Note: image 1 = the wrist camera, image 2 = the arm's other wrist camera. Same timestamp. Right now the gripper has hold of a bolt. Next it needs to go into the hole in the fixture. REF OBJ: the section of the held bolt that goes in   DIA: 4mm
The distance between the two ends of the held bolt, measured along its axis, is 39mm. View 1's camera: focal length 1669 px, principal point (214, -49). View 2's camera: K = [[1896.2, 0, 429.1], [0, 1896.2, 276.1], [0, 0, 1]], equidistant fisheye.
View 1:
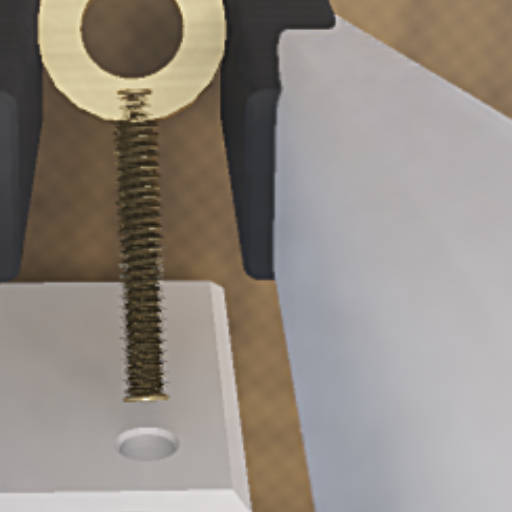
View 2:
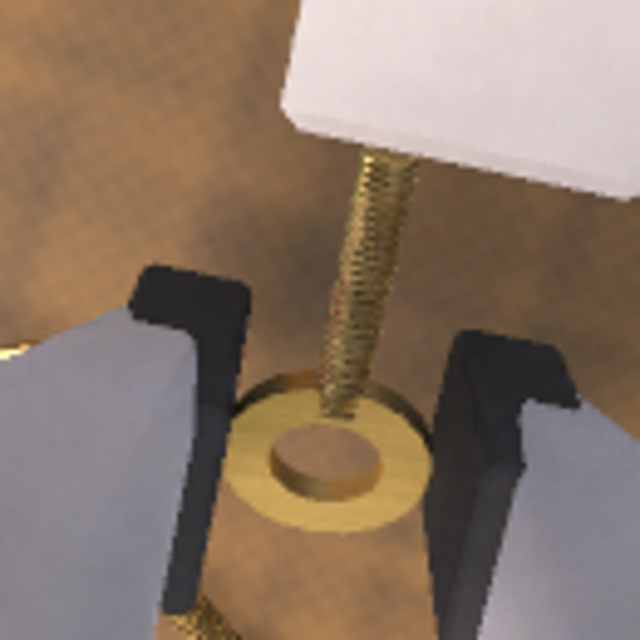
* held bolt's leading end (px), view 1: (146, 401)
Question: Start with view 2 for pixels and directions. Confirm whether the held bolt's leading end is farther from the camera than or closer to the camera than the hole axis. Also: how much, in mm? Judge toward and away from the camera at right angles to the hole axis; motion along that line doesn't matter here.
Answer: farther, 4.0 mm
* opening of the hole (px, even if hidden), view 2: (400, 130)
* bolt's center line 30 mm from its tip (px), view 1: (132, 36)
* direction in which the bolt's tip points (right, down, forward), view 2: [0.18, -0.73, -0.66]
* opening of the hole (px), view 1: (147, 443)
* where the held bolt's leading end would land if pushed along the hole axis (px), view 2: (398, 119)
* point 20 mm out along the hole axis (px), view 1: (147, 204)
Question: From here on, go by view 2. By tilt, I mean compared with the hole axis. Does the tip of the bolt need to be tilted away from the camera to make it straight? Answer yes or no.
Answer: yes
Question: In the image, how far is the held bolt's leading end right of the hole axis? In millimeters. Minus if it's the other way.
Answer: -0.2
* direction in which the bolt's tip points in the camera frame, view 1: [0.05, 0.97, -0.24]
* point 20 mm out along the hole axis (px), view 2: (334, 422)
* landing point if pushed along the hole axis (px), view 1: (146, 418)
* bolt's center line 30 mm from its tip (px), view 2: (327, 448)
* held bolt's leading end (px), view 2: (393, 142)
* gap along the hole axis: 1.6 mm
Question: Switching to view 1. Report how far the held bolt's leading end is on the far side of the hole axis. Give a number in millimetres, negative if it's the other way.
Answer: +4.0
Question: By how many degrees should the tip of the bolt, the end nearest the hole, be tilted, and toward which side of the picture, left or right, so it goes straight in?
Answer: 2.3° to the left
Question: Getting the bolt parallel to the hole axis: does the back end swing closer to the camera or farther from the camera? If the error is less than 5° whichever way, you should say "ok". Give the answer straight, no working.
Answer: closer
